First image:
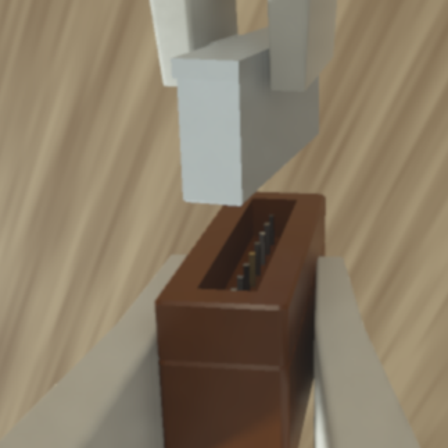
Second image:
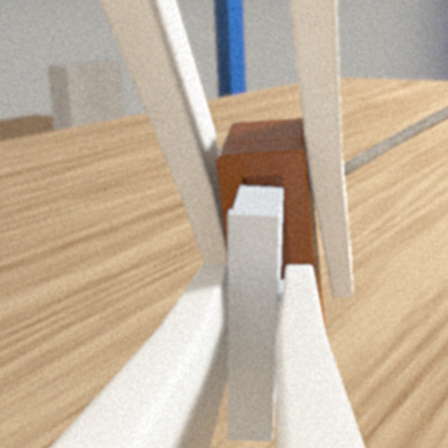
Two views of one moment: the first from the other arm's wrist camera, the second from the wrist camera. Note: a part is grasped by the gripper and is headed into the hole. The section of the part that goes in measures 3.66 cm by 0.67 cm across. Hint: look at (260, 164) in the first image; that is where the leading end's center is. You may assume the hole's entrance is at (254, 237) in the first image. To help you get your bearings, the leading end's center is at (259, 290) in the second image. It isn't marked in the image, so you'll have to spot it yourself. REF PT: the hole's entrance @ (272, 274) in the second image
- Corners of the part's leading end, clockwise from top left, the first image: (183, 202), (274, 133), (318, 135), (242, 206)
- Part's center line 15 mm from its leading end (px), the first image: (258, 43)
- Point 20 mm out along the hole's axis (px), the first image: (251, 86)
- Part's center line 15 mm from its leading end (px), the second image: (252, 333)
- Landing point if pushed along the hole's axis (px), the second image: (264, 265)
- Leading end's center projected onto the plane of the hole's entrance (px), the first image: (262, 242)

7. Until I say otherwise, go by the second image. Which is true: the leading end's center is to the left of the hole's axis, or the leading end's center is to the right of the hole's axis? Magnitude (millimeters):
Left, 1.7 mm

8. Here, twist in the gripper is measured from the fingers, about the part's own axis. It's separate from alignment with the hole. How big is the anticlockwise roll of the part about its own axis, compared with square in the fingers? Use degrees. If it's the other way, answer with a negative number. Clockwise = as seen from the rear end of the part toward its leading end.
-2

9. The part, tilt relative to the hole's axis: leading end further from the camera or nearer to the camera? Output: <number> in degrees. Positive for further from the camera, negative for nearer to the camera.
0

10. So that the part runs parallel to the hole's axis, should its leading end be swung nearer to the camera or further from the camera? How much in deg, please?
0°

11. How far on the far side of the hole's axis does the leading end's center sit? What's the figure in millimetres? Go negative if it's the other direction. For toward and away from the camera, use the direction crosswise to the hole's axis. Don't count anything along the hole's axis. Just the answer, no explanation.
-1.3

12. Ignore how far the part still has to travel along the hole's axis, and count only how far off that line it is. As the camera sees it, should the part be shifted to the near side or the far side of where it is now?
the far side

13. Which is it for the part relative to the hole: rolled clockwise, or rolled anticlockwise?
Clockwise

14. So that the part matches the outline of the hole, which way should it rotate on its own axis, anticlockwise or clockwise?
Anticlockwise
